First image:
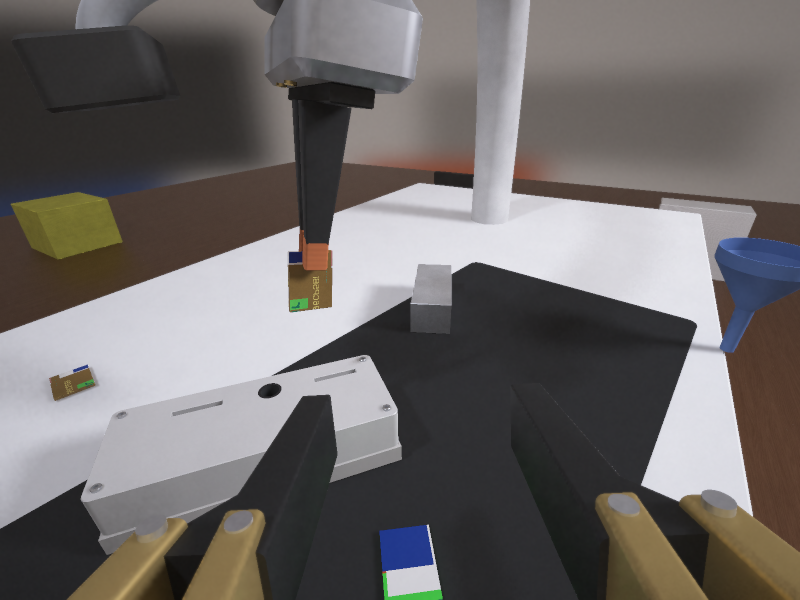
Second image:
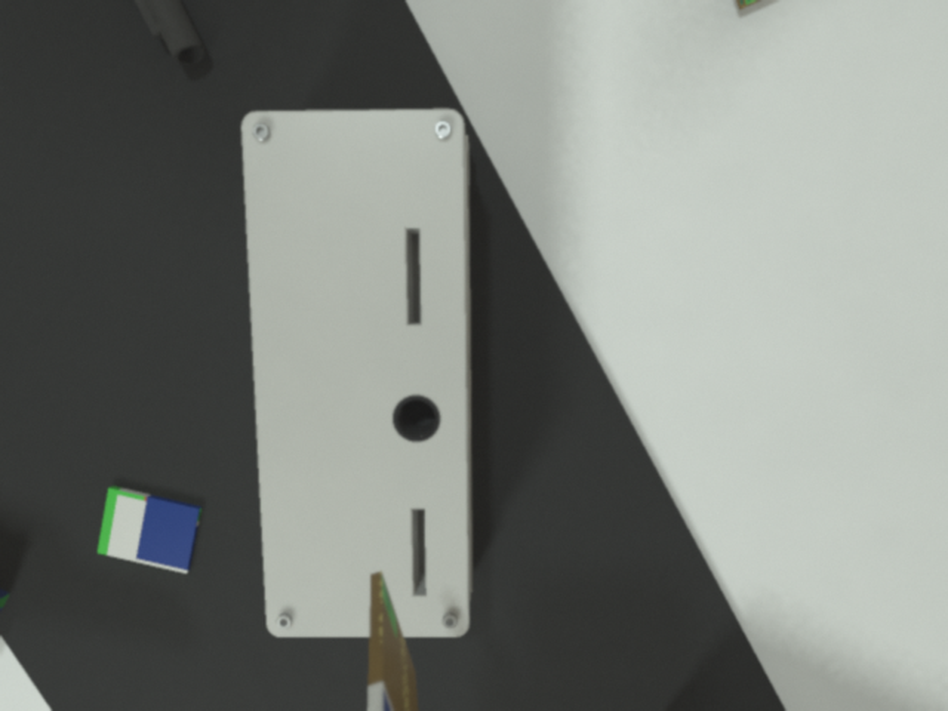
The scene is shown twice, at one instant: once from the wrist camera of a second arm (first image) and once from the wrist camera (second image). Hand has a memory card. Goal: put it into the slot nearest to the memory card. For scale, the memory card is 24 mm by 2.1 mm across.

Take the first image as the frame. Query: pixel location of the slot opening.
x=335, y=375

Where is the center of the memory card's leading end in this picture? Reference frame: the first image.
x=311, y=309

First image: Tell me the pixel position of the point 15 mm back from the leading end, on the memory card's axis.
x=310, y=282

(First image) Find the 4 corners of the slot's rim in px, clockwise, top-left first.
x=313, y=378, x=354, y=368, x=356, y=371, x=314, y=381

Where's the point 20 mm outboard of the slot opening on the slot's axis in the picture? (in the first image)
x=332, y=347

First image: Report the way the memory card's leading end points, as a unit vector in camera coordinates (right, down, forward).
[-0.05, 0.96, 0.27]

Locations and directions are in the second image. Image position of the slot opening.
x=419, y=553

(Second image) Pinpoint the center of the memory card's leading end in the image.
x=393, y=623

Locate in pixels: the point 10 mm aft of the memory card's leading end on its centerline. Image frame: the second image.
x=395, y=664

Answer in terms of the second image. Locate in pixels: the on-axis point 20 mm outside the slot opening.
x=410, y=591

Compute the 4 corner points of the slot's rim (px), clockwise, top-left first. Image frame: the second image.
x=411, y=509, x=424, y=509, x=426, y=596, x=413, y=596

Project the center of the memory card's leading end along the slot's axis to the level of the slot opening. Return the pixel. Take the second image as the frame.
x=420, y=522

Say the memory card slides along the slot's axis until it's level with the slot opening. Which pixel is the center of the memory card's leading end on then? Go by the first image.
x=320, y=378

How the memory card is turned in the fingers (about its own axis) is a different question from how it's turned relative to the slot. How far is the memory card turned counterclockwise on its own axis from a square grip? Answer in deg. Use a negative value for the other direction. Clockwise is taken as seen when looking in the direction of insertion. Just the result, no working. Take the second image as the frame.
13

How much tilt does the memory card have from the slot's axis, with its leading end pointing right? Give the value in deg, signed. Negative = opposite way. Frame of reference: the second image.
-12

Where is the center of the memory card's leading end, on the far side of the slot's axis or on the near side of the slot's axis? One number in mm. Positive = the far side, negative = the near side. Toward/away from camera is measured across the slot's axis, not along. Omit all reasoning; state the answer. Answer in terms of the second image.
-8.8

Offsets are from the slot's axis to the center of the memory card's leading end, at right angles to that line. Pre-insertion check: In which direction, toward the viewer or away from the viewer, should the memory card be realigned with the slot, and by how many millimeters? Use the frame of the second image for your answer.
Away from the viewer, 8.8 mm

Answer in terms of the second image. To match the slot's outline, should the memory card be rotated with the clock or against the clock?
with

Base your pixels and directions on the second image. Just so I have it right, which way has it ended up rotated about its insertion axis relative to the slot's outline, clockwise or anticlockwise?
Anticlockwise

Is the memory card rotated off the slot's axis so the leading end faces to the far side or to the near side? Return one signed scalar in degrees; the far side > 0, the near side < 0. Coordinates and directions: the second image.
-5

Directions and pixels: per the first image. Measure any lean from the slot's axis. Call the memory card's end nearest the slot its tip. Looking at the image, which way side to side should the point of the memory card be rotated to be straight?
Right

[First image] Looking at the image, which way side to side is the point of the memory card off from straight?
Left
